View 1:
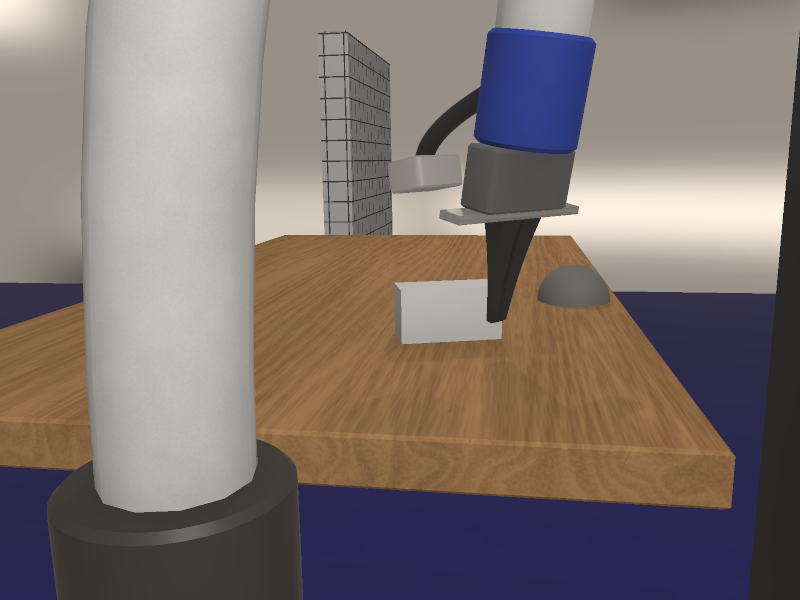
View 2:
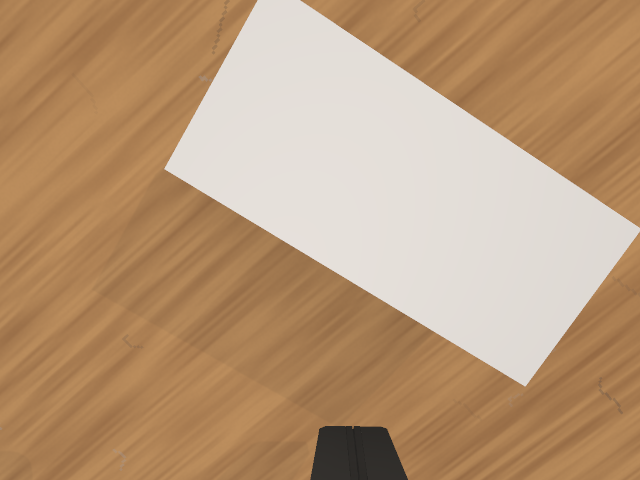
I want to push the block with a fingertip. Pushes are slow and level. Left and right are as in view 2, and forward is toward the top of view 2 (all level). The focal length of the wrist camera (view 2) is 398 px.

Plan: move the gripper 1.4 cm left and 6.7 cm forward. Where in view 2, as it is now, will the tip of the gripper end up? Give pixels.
[294, 152]

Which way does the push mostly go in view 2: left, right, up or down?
up

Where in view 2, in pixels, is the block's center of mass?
[386, 195]

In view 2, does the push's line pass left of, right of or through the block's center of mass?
Left of it

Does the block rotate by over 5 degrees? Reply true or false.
true

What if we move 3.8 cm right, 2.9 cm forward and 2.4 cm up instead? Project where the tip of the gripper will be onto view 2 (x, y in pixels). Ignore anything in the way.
[579, 364]

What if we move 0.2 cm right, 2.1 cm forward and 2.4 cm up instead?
[378, 410]
